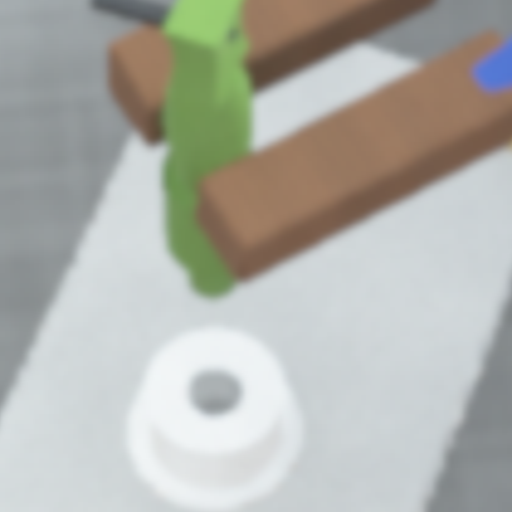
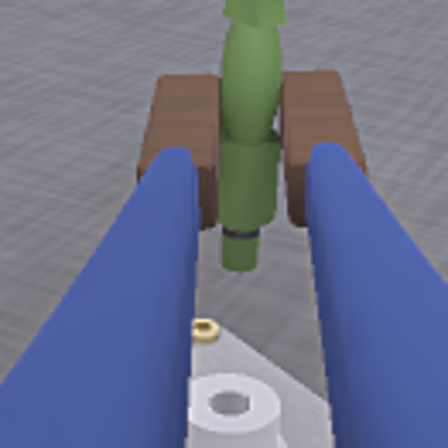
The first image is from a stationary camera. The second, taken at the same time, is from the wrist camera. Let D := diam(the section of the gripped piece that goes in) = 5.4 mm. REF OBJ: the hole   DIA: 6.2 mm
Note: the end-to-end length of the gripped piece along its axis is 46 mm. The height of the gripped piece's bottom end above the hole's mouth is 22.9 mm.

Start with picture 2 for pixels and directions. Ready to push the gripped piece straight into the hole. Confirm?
Yes. It's lined up and straight, so push it straight in.
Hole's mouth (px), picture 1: (214, 390)
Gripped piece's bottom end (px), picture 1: (213, 277)
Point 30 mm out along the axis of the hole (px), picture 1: (210, 242)
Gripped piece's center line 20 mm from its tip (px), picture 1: (210, 167)
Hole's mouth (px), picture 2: (229, 402)
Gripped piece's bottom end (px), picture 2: (238, 263)
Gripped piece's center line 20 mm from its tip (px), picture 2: (247, 132)
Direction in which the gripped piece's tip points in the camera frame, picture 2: [-0.06, 0.96, 0.28]
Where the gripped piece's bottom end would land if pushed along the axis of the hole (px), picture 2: (230, 403)
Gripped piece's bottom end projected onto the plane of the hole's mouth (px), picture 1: (216, 388)
